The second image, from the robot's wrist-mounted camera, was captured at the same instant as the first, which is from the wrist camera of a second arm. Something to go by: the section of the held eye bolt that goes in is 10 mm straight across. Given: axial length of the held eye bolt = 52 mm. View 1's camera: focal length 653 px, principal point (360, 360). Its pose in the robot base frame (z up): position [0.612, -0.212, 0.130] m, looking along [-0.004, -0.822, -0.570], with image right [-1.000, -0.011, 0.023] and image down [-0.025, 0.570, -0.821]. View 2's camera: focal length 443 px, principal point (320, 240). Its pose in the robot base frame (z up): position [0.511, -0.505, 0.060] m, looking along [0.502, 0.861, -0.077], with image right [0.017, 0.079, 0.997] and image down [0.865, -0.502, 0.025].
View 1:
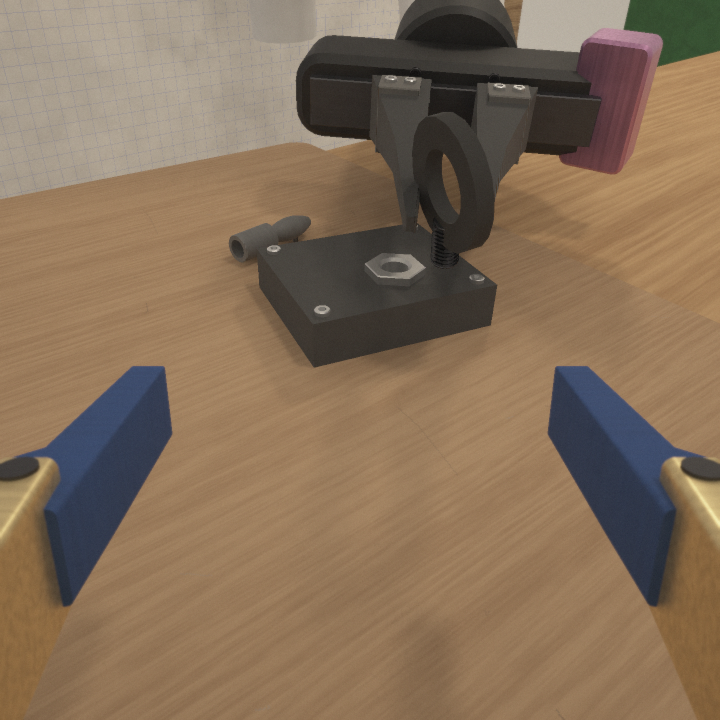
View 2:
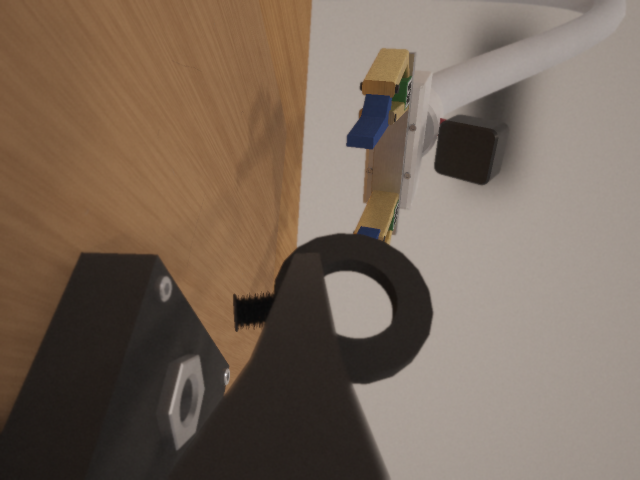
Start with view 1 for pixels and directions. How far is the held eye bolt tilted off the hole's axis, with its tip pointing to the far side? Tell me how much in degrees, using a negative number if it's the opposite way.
+16

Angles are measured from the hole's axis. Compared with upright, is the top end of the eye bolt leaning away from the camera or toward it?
toward

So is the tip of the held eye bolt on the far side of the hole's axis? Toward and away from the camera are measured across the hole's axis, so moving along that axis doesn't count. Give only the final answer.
No

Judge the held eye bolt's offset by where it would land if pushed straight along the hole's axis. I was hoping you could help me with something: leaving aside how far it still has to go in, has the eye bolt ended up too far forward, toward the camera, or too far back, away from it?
forward

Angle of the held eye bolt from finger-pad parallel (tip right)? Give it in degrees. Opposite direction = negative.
+3

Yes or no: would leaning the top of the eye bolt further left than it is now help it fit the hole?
no

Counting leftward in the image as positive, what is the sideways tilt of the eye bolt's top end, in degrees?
2°
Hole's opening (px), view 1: (395, 264)
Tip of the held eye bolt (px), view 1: (444, 260)
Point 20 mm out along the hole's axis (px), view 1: (398, 214)
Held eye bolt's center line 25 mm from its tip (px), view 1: (449, 200)
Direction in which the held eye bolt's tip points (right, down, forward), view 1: [0.04, 0.64, 0.77]
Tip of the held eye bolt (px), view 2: (233, 312)
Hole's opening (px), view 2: (189, 400)
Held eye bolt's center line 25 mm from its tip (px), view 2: (330, 304)
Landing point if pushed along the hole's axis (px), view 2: (197, 311)
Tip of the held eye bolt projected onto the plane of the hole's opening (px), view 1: (441, 284)

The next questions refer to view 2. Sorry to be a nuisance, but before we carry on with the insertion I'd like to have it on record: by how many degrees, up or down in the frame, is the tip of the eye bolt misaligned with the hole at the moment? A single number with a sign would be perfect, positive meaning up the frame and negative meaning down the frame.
-9°

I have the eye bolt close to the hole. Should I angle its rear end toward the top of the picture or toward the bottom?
Bottom
